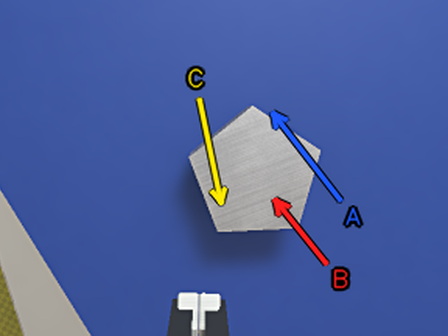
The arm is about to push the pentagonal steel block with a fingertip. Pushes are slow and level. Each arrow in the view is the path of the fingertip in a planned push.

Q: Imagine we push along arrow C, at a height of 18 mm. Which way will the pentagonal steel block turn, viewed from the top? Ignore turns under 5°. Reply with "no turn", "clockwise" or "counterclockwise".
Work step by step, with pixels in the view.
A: The push goes from [199, 99] to [221, 202].
In the view, it goes mostly down.
The center of mass is at [252, 171].
The push's line passes left of the center of mass.
Pushing down, left of the center of mass, turns it counterclockwise.
Answer: counterclockwise
